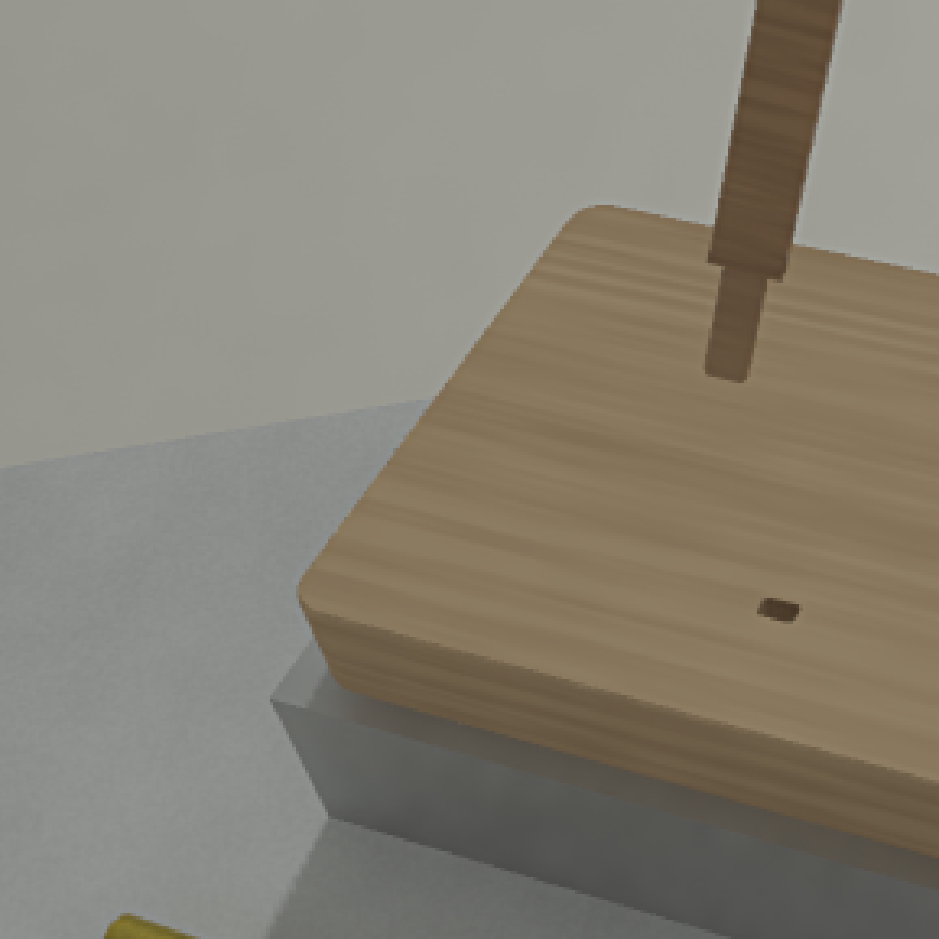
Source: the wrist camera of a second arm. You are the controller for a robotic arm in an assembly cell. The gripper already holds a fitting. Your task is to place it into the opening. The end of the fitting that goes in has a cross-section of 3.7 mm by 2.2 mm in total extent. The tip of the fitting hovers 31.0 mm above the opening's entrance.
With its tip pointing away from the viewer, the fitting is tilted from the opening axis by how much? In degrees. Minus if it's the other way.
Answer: -16
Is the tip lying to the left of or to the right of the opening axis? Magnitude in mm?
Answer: 1.0 mm left
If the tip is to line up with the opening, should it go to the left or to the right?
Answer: Right
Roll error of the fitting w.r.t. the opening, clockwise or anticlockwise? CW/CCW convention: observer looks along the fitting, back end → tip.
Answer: Anticlockwise
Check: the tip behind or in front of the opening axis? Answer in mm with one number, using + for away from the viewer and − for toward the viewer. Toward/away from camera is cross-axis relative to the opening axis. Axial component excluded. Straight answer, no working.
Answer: -1.0
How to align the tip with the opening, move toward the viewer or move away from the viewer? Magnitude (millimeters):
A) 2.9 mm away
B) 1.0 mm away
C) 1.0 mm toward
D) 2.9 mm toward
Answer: B
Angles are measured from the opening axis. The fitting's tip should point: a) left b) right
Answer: b
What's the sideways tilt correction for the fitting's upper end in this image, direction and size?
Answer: Left, 20°
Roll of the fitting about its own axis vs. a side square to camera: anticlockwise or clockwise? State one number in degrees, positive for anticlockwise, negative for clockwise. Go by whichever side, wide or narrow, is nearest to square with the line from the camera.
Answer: -4
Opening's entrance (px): [778, 610]
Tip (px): [725, 375]
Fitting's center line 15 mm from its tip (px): [759, 203]
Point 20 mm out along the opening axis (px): [752, 459]
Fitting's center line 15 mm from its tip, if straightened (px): [699, 229]
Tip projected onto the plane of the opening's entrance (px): [769, 619]
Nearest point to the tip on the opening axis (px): [736, 365]
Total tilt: 26 deg
